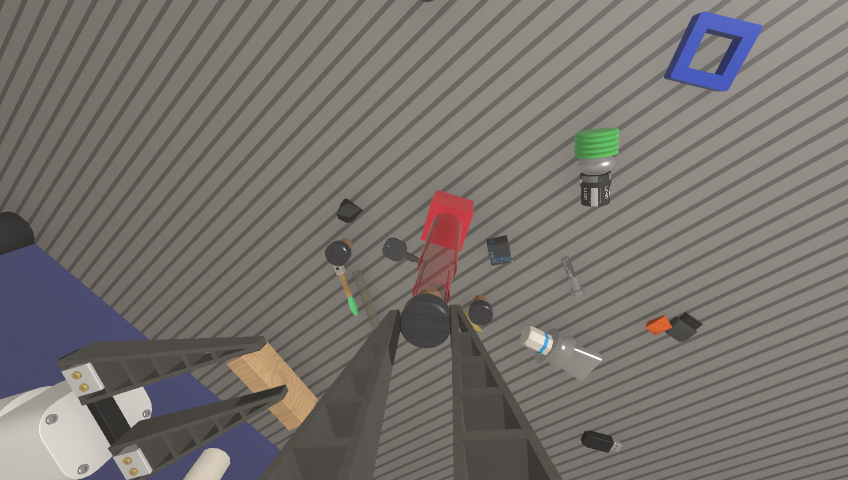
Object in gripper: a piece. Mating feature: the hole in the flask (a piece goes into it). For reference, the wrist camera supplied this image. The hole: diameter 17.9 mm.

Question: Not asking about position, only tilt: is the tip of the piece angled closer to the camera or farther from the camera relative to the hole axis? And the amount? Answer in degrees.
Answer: 7.5 degrees farther
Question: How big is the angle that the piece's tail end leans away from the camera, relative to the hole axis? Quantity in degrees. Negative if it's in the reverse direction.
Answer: -7.5
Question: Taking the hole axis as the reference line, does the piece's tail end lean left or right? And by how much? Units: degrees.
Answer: 1.0 degrees right
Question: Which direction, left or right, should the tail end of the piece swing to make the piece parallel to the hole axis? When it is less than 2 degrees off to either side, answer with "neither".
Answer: neither
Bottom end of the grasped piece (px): (429, 299)
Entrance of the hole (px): (431, 294)
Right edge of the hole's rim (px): (446, 298)
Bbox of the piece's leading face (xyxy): [417, 288, 442, 310]
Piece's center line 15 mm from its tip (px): (427, 312)
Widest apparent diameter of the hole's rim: 31 px
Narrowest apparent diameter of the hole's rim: 27 px
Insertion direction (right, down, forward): [0.14, -0.38, 0.92]
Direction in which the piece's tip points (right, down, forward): [0.10, -0.26, 0.96]
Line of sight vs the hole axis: 32.2 degrees
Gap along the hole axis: 8 mm
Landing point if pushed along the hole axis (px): (431, 292)
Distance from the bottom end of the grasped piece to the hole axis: 2 mm
